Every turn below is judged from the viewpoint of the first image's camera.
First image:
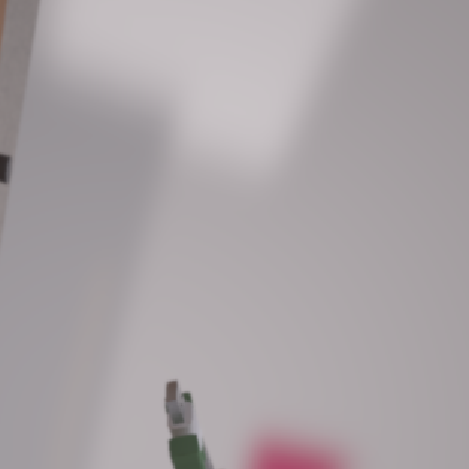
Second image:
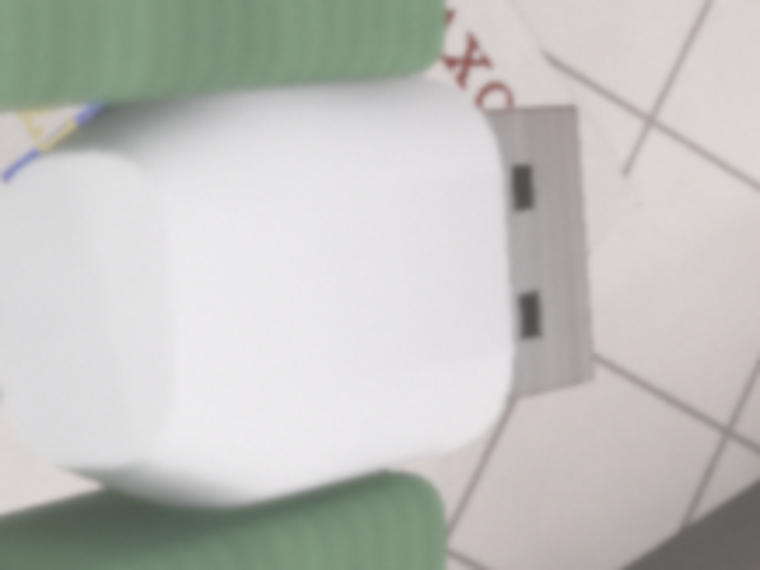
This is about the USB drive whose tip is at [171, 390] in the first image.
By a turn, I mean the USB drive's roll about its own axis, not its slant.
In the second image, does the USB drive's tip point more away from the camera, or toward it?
away

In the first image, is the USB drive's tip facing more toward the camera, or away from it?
toward

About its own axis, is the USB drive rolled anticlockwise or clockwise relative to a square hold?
clockwise
